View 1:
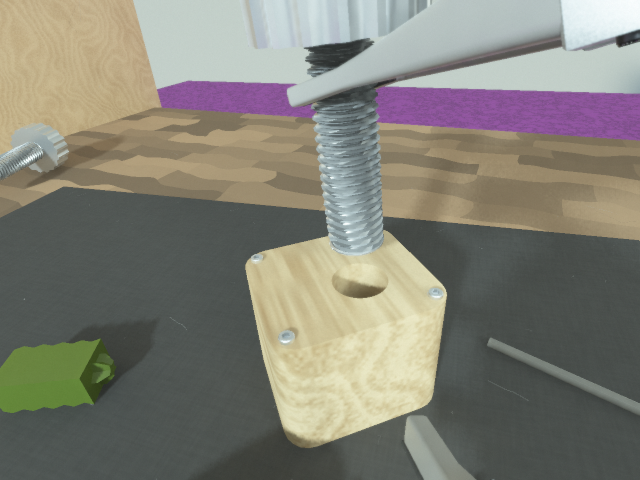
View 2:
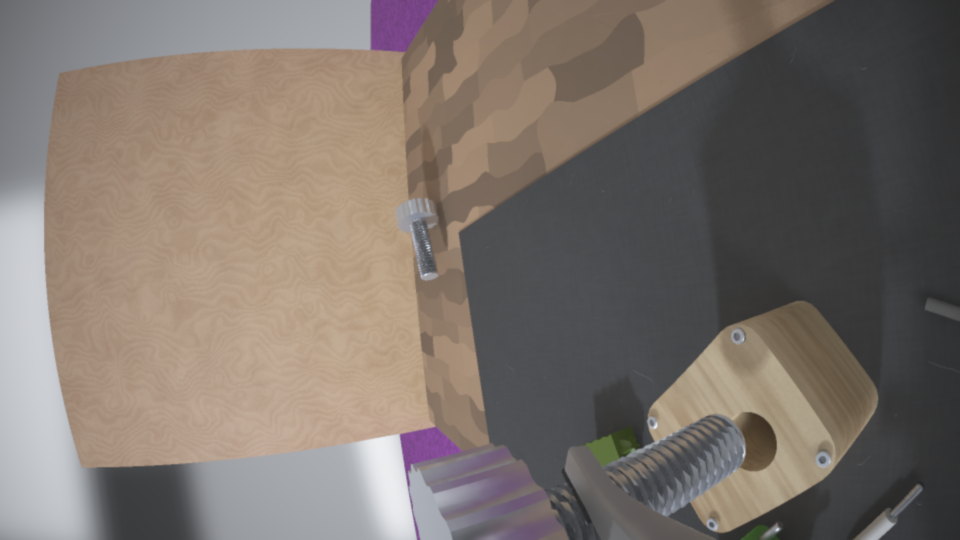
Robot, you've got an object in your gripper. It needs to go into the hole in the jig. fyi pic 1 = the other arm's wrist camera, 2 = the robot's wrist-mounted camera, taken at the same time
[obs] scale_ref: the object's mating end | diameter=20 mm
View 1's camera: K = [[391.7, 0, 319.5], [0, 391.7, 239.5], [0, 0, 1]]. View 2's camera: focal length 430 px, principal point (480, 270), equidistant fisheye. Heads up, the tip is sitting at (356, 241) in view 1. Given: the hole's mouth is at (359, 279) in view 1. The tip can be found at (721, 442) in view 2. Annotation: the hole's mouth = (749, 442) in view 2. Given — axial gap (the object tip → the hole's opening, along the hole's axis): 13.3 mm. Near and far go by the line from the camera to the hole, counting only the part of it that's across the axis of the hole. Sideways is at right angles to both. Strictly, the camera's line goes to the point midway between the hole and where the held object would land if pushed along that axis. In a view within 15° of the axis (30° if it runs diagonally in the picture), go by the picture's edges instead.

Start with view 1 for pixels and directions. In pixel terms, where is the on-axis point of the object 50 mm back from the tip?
(343, 97)

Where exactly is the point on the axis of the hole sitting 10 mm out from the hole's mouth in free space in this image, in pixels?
(359, 257)

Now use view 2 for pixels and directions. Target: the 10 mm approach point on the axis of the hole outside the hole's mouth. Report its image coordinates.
(733, 454)

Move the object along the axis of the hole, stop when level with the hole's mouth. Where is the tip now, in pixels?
(743, 428)

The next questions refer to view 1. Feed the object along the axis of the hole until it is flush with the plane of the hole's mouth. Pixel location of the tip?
(357, 271)

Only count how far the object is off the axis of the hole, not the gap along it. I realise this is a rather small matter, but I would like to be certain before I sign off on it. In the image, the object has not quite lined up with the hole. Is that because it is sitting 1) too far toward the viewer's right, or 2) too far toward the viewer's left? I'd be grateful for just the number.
2

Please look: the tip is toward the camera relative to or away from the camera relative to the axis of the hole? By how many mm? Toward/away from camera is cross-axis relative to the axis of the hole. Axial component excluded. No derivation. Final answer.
Away, 5 mm

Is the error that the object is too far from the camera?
Yes

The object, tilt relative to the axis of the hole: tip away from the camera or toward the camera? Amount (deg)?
Away, 1 deg

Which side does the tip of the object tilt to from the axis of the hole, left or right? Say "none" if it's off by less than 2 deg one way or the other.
Right

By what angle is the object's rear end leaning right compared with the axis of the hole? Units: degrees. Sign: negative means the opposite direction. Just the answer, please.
-3

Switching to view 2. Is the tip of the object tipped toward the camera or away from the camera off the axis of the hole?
Toward
